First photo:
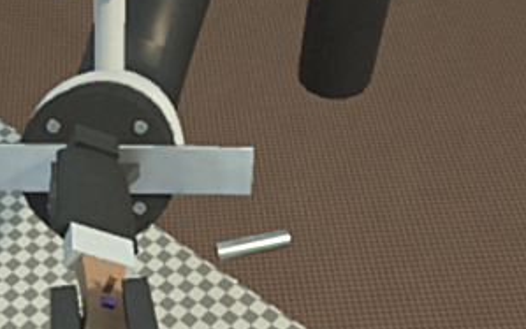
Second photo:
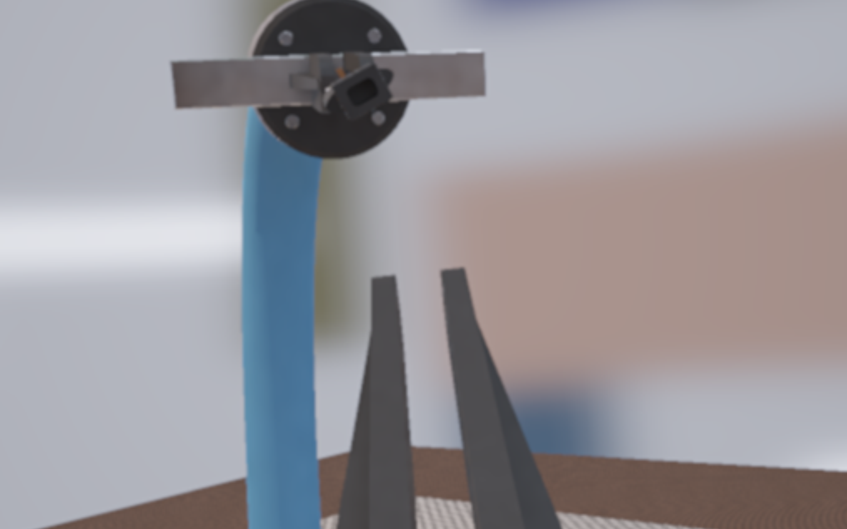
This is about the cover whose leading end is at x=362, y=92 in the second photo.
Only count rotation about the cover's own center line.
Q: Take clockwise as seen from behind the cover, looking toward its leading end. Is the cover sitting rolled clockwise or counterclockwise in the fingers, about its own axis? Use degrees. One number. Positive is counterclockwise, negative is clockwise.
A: -26
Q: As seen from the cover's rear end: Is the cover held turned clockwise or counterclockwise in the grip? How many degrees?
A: Clockwise, 26°
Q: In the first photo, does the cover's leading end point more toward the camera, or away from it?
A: Away
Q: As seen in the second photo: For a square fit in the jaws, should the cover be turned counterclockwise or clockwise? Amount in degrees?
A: Clockwise, 26°
